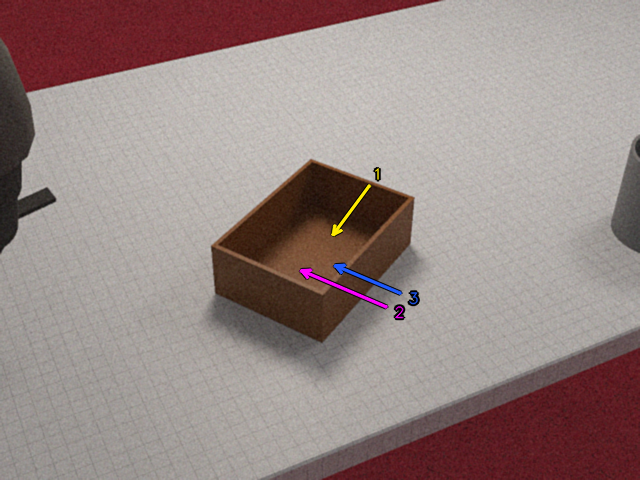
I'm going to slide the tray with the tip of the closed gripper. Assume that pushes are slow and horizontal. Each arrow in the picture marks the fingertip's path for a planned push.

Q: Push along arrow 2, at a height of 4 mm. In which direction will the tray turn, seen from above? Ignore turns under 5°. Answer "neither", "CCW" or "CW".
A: CW
